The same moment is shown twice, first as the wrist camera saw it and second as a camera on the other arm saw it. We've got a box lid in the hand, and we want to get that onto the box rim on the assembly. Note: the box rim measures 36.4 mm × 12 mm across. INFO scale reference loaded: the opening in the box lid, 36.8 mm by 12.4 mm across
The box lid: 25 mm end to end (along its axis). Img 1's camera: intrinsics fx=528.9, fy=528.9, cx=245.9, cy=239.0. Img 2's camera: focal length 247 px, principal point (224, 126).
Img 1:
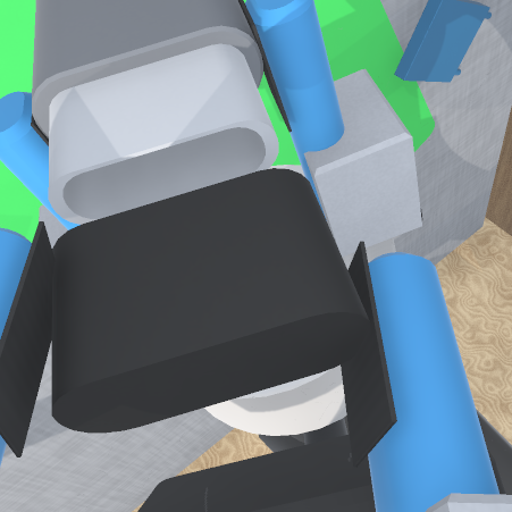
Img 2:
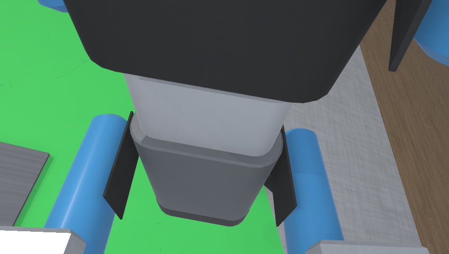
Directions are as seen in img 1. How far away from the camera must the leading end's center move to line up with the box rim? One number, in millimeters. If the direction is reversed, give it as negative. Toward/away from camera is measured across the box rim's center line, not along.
-5

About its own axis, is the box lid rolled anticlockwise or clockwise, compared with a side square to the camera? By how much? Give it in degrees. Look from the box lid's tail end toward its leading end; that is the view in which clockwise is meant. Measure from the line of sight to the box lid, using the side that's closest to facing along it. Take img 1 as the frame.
Anticlockwise, 8°

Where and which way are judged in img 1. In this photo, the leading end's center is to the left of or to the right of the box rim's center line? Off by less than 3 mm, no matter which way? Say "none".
none

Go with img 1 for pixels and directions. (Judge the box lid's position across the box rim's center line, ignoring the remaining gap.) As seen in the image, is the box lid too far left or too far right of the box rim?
Too far right

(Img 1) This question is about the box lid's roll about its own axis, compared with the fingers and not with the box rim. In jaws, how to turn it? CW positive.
+17°

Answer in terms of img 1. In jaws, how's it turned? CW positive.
-17°
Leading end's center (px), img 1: (185, 230)
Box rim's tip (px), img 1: (165, 175)
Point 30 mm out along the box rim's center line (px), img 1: (198, 346)
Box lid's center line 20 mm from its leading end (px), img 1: (209, 345)
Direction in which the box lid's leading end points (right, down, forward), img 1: [-0.22, -0.76, 0.61]
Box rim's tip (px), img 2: (211, 69)
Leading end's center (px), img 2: (211, 53)
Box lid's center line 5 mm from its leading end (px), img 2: (213, 26)
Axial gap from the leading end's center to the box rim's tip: 8 mm
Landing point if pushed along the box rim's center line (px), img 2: (209, 86)
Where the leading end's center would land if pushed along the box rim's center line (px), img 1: (178, 194)
